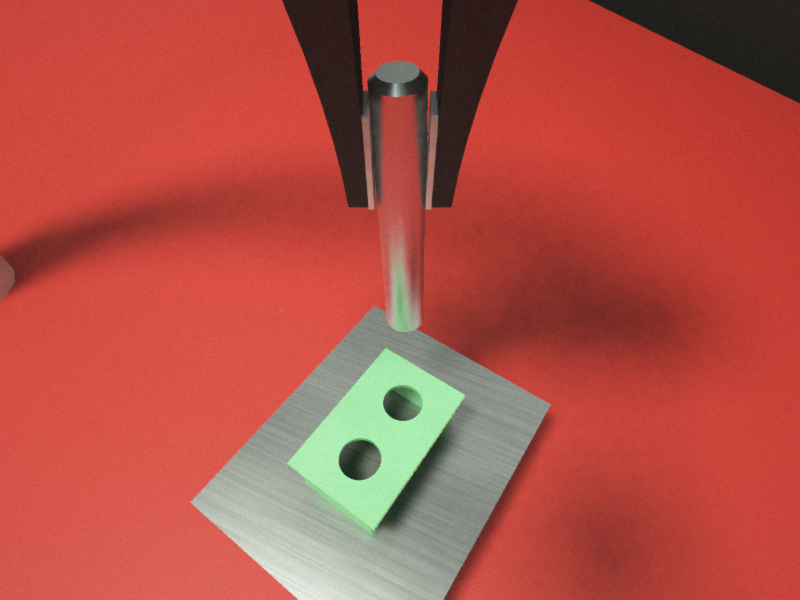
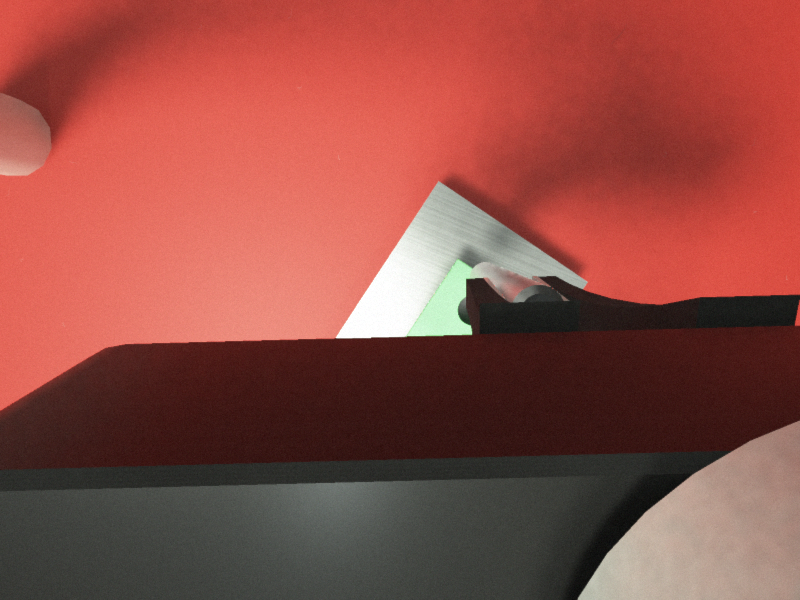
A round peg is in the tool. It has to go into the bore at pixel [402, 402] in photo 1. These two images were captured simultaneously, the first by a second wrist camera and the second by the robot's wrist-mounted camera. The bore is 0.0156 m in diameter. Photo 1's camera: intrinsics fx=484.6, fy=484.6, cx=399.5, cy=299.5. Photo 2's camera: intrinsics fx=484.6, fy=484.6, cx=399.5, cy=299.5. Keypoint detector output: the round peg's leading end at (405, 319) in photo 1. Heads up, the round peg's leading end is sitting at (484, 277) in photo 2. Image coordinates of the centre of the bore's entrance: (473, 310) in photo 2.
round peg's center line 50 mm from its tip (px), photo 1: (402, 218)
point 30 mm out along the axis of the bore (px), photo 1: (403, 361)
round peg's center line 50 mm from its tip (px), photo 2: (506, 291)
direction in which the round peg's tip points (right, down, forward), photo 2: [0.03, -0.14, 0.99]
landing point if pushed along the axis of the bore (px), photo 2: (474, 273)
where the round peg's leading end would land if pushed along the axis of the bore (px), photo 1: (404, 362)
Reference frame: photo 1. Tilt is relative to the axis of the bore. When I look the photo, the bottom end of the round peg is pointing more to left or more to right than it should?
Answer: right
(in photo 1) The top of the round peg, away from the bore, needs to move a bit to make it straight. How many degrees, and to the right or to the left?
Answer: 2° to the right
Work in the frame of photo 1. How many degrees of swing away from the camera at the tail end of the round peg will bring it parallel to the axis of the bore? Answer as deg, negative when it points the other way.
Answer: 1
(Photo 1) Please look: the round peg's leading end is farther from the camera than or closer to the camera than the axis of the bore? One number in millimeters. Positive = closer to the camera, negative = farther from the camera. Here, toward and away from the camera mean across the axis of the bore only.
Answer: -18.4
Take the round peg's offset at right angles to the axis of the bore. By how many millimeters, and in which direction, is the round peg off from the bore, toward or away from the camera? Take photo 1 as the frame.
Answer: 18.4 mm away from the camera
